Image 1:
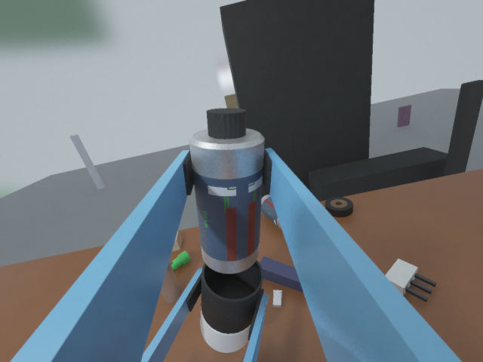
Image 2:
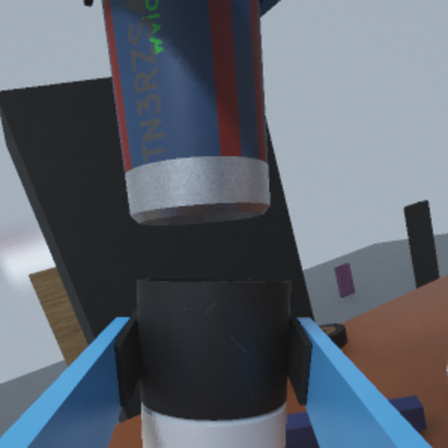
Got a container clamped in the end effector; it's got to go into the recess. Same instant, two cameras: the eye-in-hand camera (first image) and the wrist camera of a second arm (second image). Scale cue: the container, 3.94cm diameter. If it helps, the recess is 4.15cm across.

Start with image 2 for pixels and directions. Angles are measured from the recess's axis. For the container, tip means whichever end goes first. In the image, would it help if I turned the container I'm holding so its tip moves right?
No

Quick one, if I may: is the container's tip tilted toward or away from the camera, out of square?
Away

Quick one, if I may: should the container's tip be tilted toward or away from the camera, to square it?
Toward

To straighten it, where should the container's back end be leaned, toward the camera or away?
It should be leaned away from the camera.

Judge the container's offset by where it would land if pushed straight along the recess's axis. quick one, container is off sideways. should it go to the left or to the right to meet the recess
to the right

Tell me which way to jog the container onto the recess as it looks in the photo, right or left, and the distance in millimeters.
Right, 3.6 millimeters

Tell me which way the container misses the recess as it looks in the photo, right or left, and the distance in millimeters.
Left, 3.6 millimeters
